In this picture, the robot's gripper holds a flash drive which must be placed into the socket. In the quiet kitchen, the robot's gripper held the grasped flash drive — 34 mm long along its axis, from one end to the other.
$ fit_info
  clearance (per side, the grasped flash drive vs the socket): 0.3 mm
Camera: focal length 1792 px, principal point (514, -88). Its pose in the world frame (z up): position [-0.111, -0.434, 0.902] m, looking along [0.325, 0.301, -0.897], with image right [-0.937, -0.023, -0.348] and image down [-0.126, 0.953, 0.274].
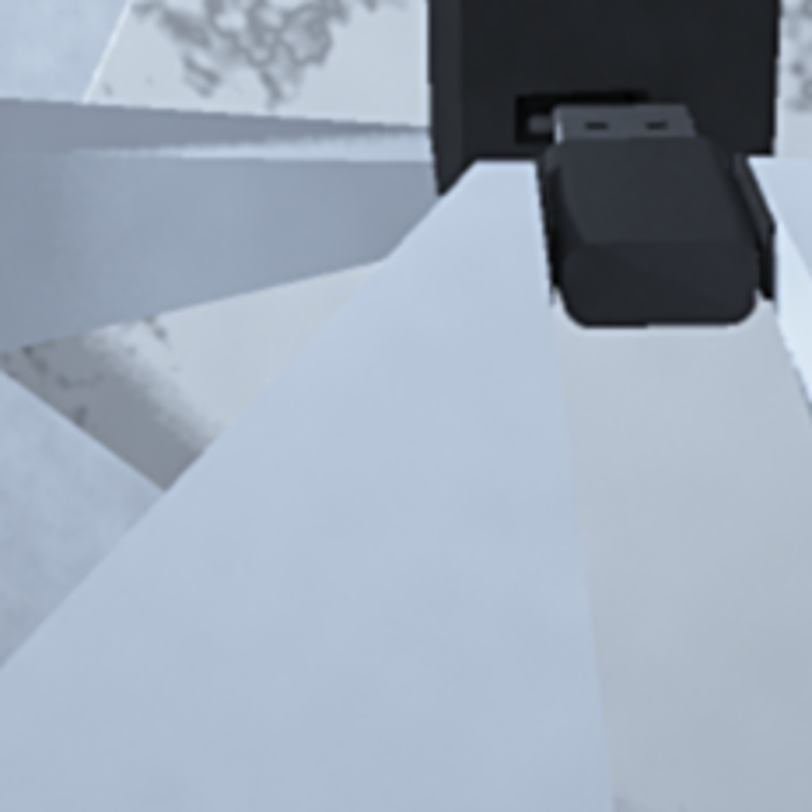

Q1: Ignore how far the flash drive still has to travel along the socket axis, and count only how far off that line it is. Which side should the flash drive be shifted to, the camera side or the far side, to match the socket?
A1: The camera side, 1.3 mm.

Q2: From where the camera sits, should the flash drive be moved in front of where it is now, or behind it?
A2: in front

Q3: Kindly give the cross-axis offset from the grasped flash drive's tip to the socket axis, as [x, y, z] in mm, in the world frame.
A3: [2.9, -0.2, 1.4]

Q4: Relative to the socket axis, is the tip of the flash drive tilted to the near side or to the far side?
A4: Far side

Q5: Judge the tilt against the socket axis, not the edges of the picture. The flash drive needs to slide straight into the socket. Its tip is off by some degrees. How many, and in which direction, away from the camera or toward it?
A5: 6 degrees, away from the camera.

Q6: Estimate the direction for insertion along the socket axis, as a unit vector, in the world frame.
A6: [0.44, 0.00, -0.90]

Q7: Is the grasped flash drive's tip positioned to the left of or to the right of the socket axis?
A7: Right

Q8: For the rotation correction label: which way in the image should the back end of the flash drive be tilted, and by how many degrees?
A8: Right, 2°

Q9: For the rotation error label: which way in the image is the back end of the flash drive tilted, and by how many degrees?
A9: Left, 2°

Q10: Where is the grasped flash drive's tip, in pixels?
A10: (621, 128)

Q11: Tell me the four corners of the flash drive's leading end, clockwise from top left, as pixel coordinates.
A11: (555, 106), (686, 104), (686, 150), (555, 153)

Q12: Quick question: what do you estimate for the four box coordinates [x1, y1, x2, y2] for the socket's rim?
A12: [513, 88, 650, 145]

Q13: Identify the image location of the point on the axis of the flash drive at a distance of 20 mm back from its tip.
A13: (642, 211)

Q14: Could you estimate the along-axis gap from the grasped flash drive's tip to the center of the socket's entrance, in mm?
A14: 2.3

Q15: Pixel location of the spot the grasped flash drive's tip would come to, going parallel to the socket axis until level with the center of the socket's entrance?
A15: (617, 118)

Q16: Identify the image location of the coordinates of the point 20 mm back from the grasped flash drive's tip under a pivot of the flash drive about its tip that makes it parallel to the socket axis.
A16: (660, 231)
